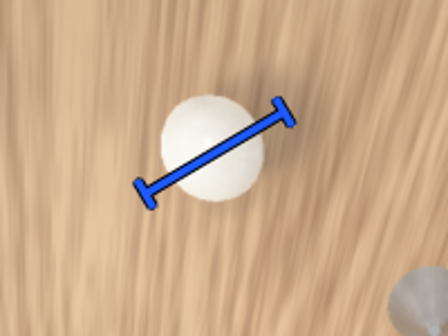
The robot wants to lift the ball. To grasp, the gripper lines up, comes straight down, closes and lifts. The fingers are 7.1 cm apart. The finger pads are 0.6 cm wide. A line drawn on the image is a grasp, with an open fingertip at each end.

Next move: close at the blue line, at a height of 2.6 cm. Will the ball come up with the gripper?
Yes.
